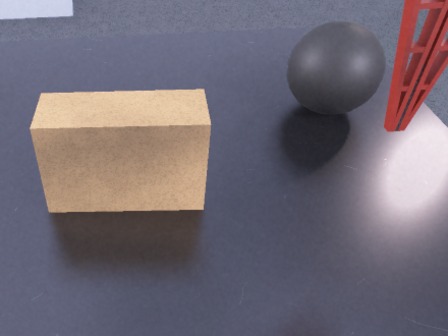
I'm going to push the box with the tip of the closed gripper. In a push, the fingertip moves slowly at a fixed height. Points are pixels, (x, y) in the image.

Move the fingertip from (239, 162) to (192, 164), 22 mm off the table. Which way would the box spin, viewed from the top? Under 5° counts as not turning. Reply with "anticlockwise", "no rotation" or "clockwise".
no rotation
